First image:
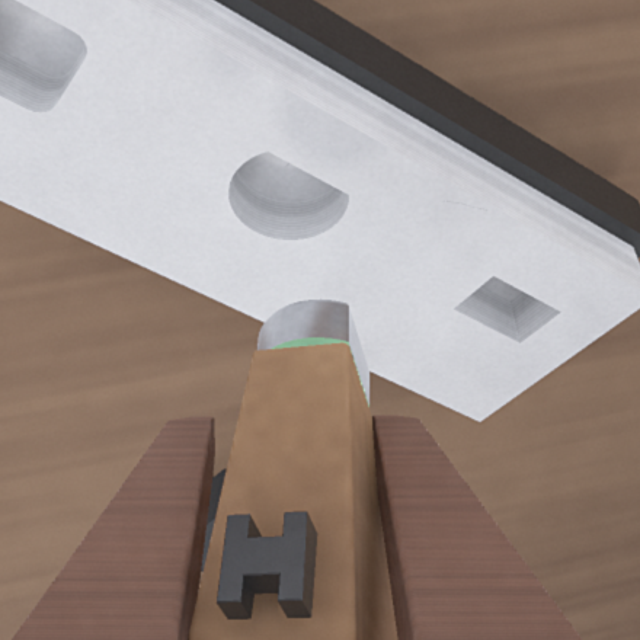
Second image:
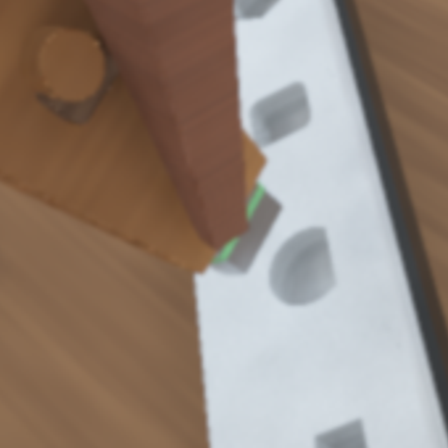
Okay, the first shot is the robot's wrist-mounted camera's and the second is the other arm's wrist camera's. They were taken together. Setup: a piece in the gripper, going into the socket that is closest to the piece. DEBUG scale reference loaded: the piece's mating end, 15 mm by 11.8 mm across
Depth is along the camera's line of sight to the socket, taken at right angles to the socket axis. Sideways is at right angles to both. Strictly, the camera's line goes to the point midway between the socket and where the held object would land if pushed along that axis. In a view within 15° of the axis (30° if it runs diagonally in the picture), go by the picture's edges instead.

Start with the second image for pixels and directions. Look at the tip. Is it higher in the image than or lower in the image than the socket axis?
Lower

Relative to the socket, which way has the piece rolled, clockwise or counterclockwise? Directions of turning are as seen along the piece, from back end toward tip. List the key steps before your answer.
Across its tip, its midline runs from [225, 274] to [268, 196]
Matched to the socket, that would run from [252, 271] to [243, 201]
So it's rolled about 43° clockwise
Answer: Clockwise

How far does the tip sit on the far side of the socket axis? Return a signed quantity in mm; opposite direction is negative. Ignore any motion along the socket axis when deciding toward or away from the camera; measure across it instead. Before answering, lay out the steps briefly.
The second image: tip at [247, 235], socket at [307, 265]
The first image: tip at [323, 338], socket at [288, 196]
Let g be the gap along the axis, d the offset away from the second image's camera, and s the offset downward in the second image
s ≈ 3.0 mm
In the second image it looks 10.1 mm out along the axis: 0.67 g + 0.75 d - 0.01 s = 10.1
In the first image it looks 4.8 mm across the axis (right is positive): -1.0 d - 0.04 s = 4.8
Solving: g = 20.6 mm, d = -4.9 mm
Answer: -4.9

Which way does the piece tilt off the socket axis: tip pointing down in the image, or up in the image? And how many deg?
Up, 3 deg

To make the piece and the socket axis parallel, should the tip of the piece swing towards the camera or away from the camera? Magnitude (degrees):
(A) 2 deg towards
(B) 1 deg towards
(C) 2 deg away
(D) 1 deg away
C

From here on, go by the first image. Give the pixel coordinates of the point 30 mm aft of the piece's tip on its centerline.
[310, 620]

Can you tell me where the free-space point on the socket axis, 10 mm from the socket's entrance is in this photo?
[286, 250]

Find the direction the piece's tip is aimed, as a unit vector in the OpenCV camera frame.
[0.07, -0.63, 0.77]

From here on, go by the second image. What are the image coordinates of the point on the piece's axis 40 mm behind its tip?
[53, 83]

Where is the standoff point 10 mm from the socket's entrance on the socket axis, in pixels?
[278, 238]

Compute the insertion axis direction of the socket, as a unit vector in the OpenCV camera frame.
[0.41, 0.46, 0.79]

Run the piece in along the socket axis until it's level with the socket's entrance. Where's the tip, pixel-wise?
[311, 292]

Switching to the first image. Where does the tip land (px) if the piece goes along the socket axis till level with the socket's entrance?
[323, 215]

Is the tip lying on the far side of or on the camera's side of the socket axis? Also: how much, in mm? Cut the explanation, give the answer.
Far side, 3.4 mm

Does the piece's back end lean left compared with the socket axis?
Yes

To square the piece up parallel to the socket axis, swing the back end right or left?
Right
